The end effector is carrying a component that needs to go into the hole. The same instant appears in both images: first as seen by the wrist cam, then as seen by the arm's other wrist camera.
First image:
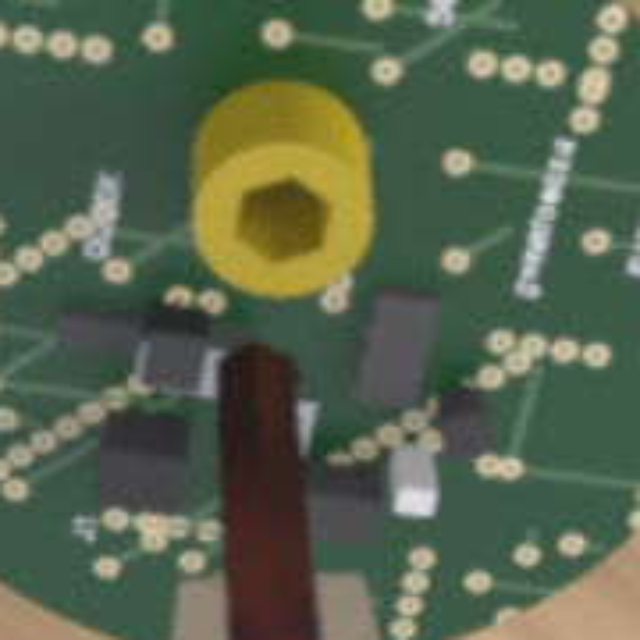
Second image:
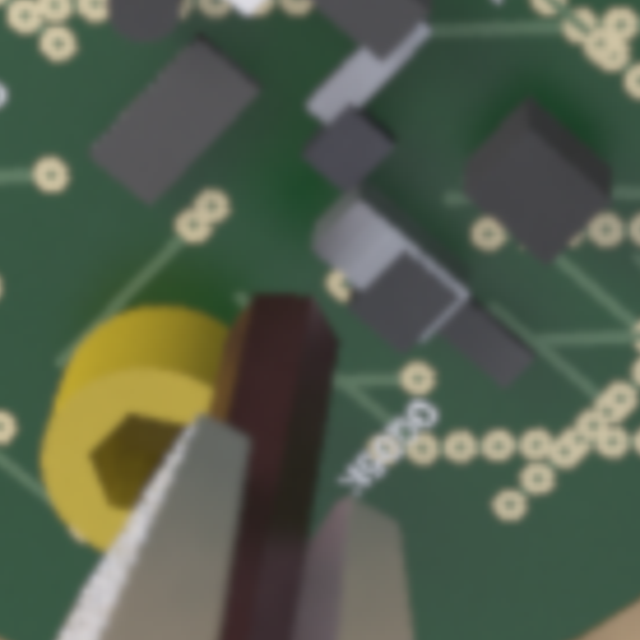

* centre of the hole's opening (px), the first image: [282, 220]
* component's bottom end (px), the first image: [254, 373]
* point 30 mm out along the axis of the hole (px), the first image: [297, 483]
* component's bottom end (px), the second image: [283, 336]
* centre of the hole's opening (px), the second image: [149, 466]
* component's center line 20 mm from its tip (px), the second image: [253, 486]
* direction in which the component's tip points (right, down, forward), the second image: [0.00, -0.36, 0.93]
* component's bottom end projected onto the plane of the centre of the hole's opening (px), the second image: [285, 326]
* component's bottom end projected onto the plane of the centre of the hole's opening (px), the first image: [254, 362]

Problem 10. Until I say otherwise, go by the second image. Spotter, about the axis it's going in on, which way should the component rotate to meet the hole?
Clockwise

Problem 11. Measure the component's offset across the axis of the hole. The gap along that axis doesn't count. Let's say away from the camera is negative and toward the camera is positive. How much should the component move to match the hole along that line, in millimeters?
-11 mm

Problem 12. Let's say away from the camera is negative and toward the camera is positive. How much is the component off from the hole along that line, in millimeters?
+11 mm

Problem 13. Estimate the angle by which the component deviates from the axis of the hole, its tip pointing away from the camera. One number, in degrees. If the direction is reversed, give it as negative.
1

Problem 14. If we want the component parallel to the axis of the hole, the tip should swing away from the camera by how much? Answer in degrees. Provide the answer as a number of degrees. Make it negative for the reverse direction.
-1

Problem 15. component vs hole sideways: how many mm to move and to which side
6 mm, left

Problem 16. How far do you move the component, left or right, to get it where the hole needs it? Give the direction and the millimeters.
6 mm left

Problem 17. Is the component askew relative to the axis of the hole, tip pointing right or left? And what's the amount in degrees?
1° right
